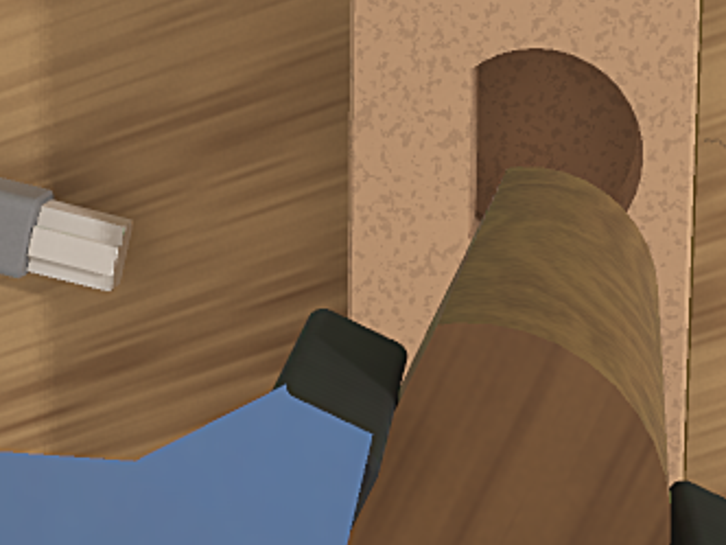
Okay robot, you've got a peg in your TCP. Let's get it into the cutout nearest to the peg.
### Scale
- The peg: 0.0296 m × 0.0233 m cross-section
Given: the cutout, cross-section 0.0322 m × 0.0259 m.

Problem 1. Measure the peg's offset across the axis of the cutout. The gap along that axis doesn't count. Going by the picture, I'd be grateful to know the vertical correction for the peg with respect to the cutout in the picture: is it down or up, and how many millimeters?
Up, 6.0 mm

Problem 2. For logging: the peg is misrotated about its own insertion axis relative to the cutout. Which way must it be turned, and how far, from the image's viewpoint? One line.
counterclockwise 25 degrees

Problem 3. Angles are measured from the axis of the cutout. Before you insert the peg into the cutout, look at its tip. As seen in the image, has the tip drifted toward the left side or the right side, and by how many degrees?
The right side, 2 degrees
